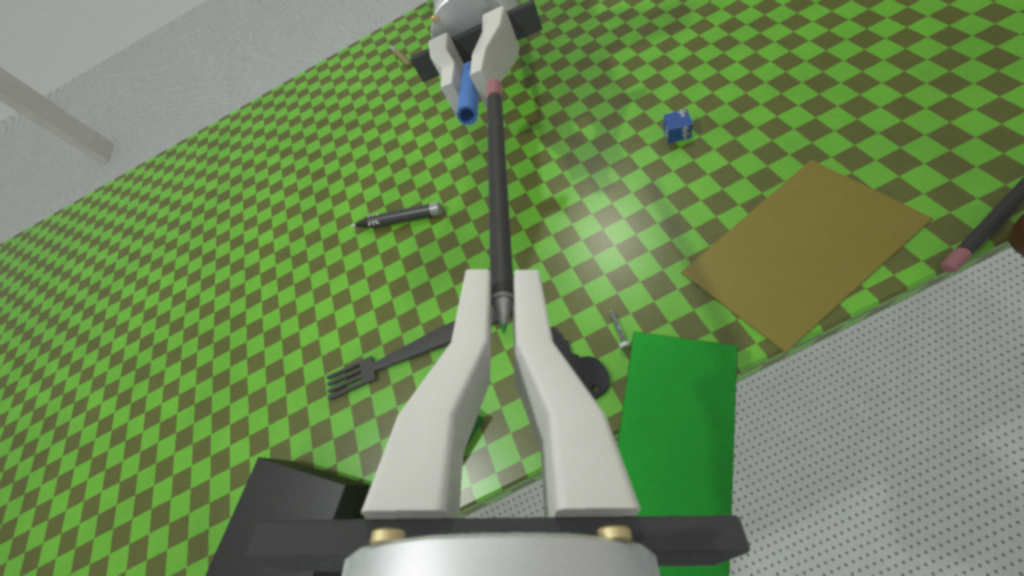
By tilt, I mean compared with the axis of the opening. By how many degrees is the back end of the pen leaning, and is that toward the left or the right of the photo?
2°, toward the right.
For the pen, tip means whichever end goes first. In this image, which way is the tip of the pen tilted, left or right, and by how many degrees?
Left, 2 degrees
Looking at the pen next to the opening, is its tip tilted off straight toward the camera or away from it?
Its tip is tilted off away from the camera.
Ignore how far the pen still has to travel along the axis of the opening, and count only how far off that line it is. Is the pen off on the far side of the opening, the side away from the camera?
No
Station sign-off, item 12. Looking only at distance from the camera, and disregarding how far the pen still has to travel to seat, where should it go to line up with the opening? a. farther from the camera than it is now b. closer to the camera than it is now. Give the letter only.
a
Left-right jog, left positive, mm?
12.5 mm
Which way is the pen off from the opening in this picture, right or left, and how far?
Right, 12.5 mm
